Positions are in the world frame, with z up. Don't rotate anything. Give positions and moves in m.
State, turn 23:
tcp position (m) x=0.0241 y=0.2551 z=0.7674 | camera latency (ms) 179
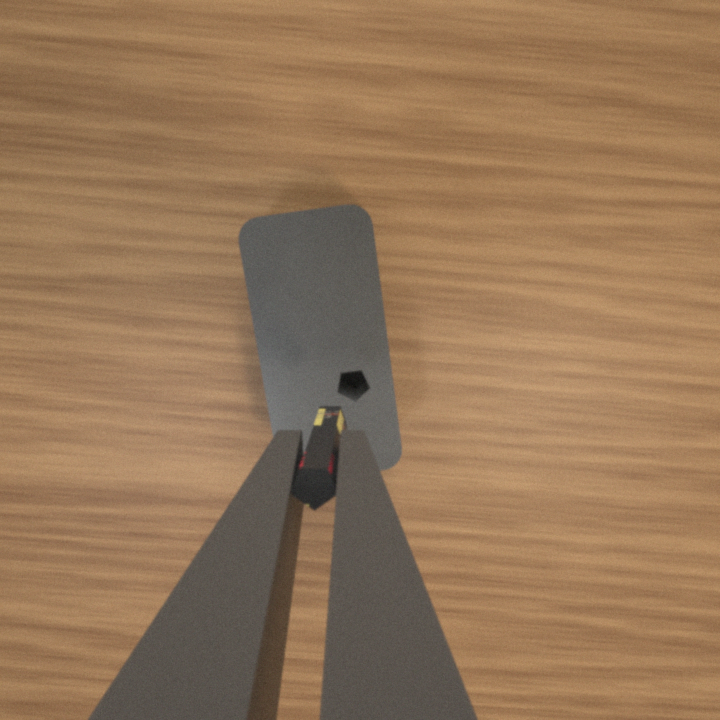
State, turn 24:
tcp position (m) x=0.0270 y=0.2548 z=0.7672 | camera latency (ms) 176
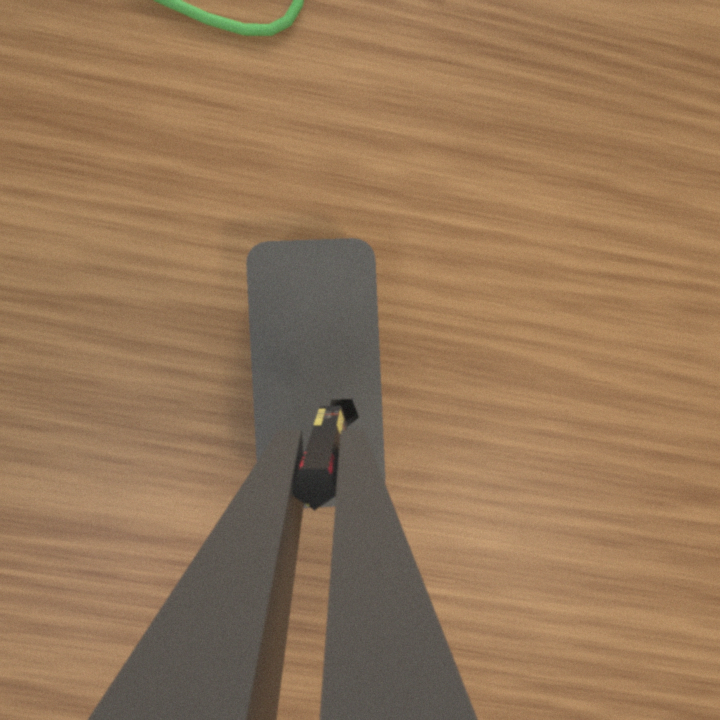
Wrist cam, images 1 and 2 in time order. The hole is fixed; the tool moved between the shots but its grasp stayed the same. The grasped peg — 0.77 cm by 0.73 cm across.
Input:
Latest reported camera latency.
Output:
176 ms
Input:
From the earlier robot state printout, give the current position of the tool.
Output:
x=0.0270 y=0.2548 z=0.7672
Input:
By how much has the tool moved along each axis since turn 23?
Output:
x=0.0029 y=-0.0003 z=-0.0002
